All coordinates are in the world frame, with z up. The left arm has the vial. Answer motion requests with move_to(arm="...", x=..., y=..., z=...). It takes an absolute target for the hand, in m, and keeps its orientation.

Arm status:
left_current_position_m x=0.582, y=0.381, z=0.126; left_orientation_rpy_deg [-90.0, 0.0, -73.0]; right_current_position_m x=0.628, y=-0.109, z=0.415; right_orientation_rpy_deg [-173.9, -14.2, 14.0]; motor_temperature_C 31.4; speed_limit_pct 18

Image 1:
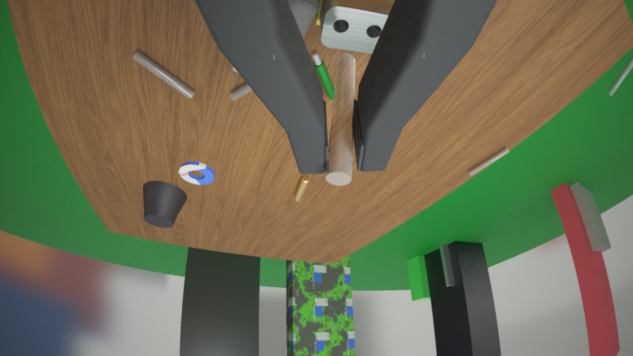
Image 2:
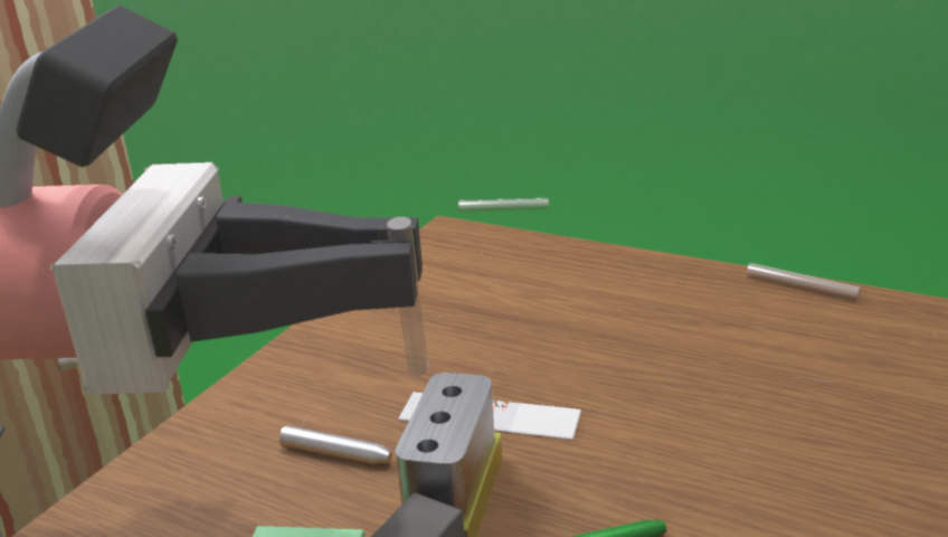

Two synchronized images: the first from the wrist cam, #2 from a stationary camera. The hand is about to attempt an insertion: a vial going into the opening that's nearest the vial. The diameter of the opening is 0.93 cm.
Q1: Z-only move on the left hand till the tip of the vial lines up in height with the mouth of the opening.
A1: move_to(arm="left", x=0.582, y=0.381, z=0.089)
